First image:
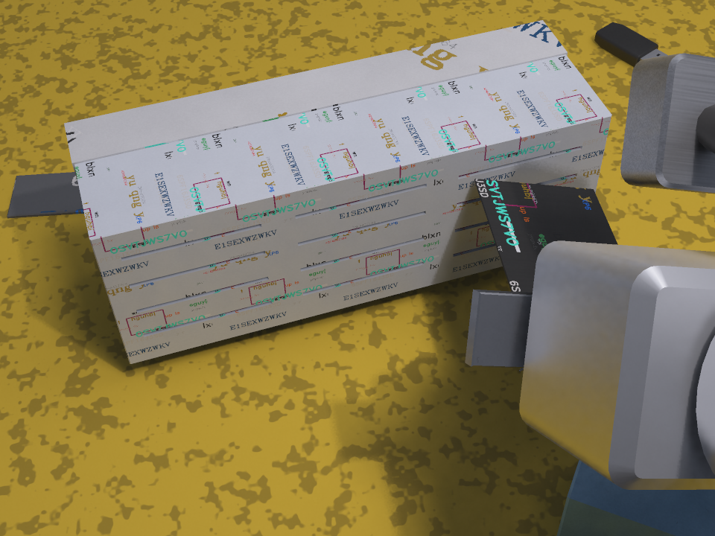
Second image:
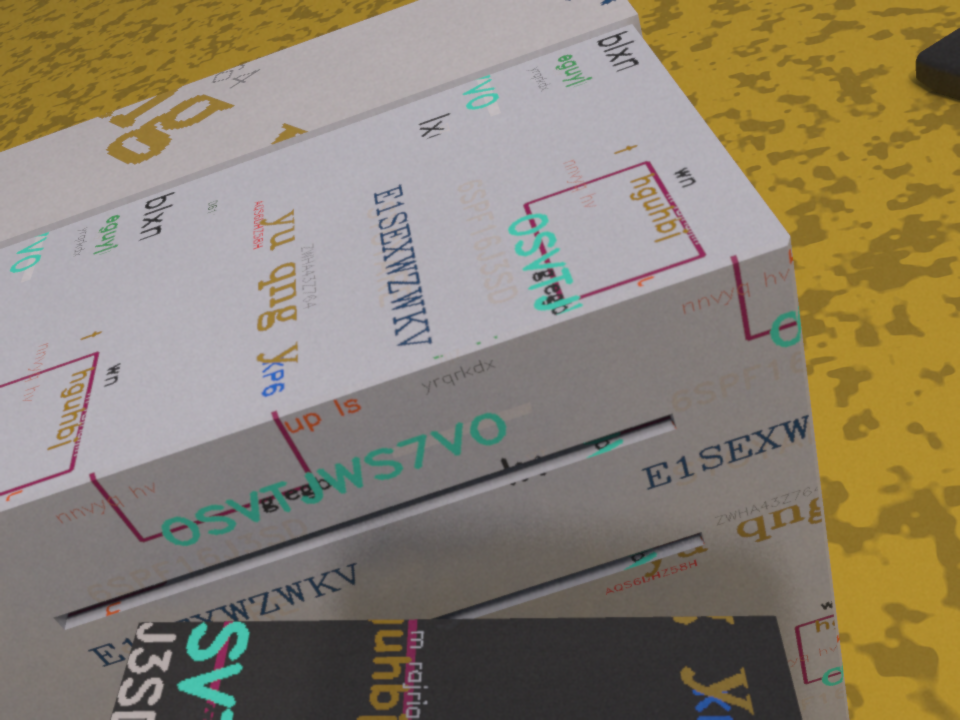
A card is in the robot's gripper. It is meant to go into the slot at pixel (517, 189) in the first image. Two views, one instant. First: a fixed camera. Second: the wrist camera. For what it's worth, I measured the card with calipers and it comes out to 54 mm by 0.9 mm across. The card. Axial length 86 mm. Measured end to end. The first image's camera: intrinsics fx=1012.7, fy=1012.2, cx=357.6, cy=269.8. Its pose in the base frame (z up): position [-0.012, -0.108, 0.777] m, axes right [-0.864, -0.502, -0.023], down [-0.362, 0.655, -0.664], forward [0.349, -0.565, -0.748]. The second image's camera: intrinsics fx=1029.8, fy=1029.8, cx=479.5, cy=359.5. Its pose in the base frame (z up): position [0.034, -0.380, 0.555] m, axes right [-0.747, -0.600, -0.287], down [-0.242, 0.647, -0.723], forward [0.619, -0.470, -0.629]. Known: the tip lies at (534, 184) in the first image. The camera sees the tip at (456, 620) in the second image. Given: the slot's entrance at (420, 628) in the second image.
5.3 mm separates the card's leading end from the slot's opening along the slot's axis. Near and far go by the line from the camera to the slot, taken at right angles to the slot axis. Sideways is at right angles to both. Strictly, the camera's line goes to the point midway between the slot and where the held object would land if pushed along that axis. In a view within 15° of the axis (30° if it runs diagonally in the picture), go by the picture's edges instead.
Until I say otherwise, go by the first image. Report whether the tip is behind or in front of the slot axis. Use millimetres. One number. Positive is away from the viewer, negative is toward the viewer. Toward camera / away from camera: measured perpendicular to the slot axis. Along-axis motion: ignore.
-3.4
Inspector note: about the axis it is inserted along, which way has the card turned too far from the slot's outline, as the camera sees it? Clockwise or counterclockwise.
clockwise
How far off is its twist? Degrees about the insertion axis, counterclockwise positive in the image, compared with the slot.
-16
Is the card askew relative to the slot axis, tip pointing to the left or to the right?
Right
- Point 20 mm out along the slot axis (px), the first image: (537, 221)
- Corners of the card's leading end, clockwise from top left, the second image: (155, 620), (759, 614), (757, 620), (157, 626)
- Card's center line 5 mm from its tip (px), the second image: (455, 672)
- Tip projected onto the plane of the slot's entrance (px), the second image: (448, 572)
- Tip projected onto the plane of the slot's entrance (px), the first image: (529, 176)
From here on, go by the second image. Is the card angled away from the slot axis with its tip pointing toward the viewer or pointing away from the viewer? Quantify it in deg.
Toward, 2 degrees
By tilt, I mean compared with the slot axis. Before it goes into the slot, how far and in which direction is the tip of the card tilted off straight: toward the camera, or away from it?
2° toward the camera
